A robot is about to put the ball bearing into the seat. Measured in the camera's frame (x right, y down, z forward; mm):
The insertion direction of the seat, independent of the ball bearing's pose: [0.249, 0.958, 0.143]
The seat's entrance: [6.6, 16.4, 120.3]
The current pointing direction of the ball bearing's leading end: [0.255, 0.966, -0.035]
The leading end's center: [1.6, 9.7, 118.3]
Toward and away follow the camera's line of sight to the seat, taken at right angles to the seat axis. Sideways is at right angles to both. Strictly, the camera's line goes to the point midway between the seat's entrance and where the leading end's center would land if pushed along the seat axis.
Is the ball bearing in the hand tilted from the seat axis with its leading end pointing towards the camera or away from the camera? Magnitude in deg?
10° towards
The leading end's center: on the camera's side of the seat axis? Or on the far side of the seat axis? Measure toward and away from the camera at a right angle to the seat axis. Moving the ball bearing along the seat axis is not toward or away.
camera's side
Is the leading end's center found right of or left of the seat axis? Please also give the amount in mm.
3.2 mm left
